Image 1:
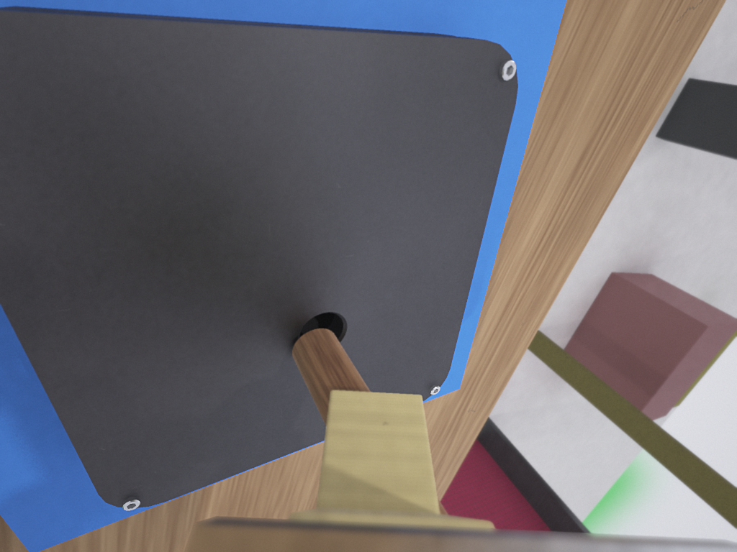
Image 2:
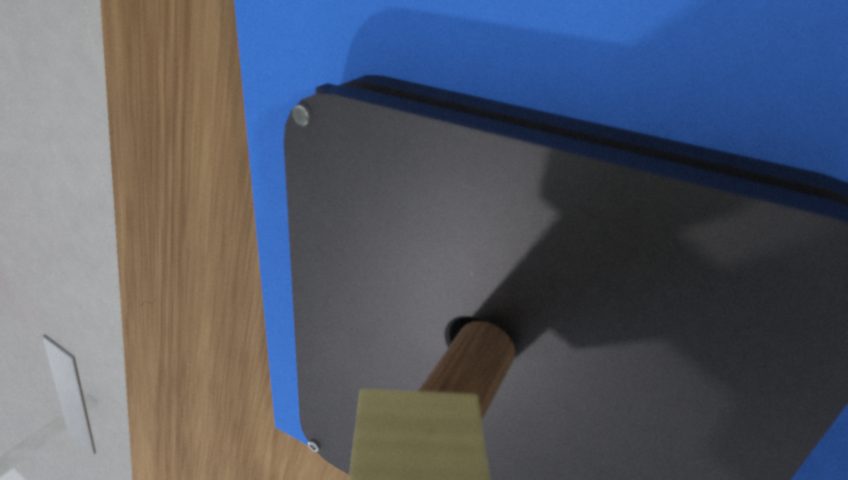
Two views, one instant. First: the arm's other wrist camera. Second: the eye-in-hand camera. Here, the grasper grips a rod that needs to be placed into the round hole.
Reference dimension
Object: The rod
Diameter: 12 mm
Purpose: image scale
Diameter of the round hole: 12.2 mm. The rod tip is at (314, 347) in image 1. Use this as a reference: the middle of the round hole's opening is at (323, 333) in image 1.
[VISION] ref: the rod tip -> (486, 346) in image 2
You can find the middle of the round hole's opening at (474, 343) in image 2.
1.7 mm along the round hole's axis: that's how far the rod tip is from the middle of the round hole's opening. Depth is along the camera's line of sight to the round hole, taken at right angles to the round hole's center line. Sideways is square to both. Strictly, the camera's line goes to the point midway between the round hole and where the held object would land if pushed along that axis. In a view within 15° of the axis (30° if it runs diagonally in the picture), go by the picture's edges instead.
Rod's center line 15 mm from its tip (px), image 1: (337, 389)
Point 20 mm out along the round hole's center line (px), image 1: (356, 388)
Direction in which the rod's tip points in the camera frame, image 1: [-0.45, -0.52, 0.73]
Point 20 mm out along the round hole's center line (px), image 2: (431, 409)
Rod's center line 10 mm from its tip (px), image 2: (467, 377)
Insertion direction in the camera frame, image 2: [0.48, -0.44, 0.76]
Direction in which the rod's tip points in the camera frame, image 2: [0.47, -0.43, 0.77]
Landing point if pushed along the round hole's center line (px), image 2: (489, 341)
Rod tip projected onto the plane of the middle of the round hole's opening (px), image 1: (312, 342)
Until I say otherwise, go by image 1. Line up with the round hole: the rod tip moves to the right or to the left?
Right
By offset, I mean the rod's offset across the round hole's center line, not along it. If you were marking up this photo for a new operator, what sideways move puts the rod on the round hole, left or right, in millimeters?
Right, 3.6 mm
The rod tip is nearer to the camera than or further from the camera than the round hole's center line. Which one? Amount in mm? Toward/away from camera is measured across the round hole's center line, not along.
Further, 0.8 mm
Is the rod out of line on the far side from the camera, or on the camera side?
On the far side from the camera, 0.8 mm.
